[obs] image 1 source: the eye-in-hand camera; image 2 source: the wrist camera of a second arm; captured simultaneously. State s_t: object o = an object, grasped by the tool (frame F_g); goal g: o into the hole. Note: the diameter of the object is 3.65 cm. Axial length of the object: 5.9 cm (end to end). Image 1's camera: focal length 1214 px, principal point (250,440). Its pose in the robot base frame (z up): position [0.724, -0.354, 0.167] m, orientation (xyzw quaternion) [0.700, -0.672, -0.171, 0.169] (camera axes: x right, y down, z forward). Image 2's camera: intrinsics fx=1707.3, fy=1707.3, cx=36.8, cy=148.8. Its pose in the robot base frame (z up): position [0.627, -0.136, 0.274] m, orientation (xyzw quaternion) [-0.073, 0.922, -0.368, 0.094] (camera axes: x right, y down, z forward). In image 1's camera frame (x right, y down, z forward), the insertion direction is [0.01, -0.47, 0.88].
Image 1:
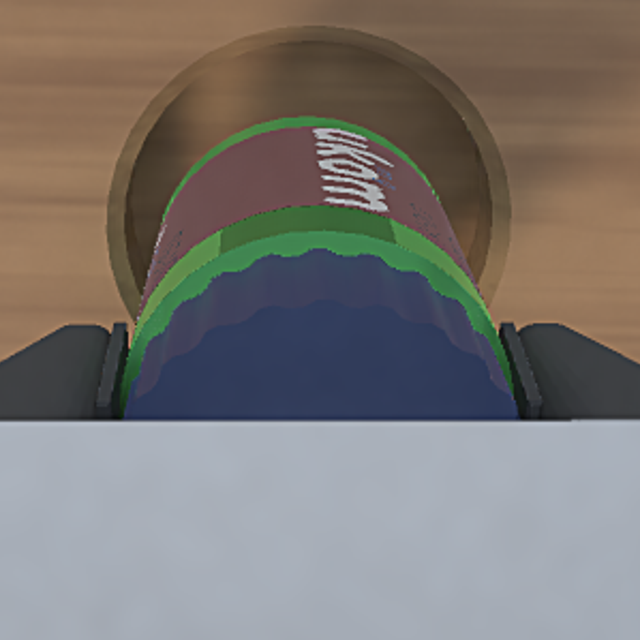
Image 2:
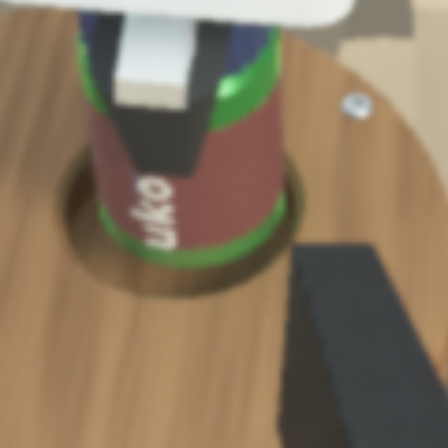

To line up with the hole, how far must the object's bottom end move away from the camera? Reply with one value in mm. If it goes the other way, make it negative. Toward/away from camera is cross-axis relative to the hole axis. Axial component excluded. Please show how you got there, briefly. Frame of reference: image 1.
Image 1: leading end at (302,259), hole at (308,236)
Image 2: leading end at (192,203), hole at (178,201)
Let g be the gap along the axis, d the offset away from image 1's camera, and s the offset to the right in image 1
s ≈ -0.9 mm
In image 1 it looks 2.8 mm out along the axis: 0.32 g + 0.95 d + 0.01 s = 2.8
In image 2 it looks -0.7 mm out along the axis: 0.67 g - 0.05 d + 0.74 s = -0.7
Solving: g = 0.2 mm, d = 2.9 mm
Answer: -2.9
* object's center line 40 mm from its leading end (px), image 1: (313,396)
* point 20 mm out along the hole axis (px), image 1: (313,293)
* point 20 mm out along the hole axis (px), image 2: (171,131)
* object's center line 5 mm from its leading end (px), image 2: (190,186)
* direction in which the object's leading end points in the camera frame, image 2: [0.12, 0.69, 0.71]
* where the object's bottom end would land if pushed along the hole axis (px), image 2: (192,204)
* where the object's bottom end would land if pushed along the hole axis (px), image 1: (302,258)

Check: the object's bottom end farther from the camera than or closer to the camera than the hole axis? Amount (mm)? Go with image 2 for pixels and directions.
closer, 1.1 mm
